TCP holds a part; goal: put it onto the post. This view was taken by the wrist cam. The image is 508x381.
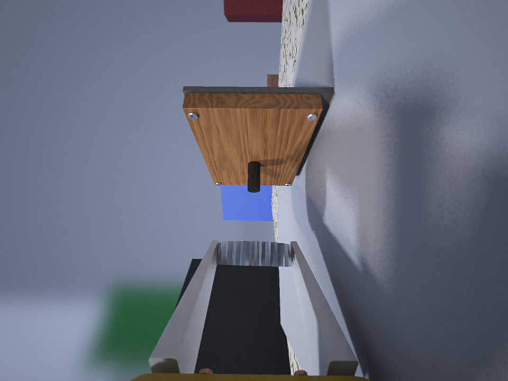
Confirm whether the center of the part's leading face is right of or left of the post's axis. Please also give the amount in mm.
1.2 mm right

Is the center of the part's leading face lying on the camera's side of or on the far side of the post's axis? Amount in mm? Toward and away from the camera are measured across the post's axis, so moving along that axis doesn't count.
Can't tell exactly from this view: probably between 0.0 mm and 10.0 mm to the far side. A closer look or another angle would help.

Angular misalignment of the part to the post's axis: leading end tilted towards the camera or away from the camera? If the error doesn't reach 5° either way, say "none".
none
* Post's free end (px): (253, 190)
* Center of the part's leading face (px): (254, 244)
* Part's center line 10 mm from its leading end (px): (254, 257)
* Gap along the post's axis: 46.8 mm
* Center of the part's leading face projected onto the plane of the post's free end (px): (255, 191)
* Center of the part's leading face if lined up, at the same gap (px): (253, 244)
